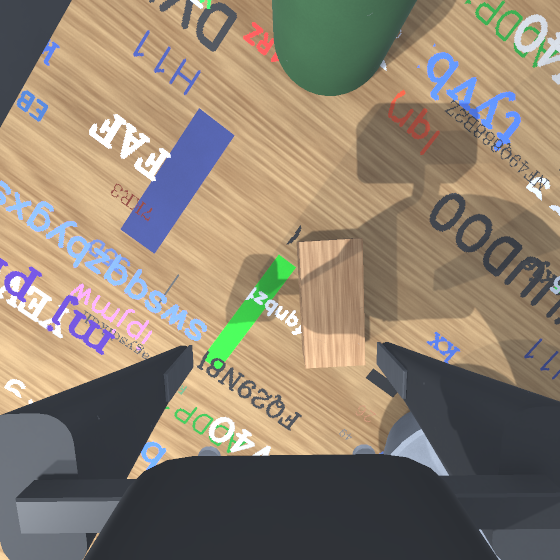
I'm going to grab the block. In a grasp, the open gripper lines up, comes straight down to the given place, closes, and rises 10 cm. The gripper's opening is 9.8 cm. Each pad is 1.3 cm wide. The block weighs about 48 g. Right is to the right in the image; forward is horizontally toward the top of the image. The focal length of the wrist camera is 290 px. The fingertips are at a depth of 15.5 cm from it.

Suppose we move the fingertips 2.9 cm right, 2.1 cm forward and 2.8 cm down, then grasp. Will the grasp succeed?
Yes

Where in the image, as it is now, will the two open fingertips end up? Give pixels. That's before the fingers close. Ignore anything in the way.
(251, 305) and (409, 302)

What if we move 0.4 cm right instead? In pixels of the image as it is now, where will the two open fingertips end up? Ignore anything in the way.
(201, 355) and (384, 352)

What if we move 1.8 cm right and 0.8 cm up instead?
(223, 362) and (417, 359)

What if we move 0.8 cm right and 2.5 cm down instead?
(218, 339) and (376, 337)
